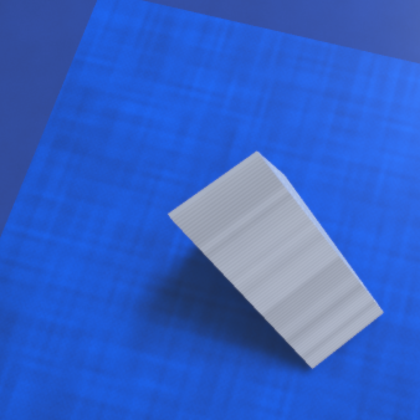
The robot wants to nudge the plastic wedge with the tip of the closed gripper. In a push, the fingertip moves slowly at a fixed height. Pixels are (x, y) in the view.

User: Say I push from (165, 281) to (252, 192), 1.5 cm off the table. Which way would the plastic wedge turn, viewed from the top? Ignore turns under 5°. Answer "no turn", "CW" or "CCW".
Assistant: CW
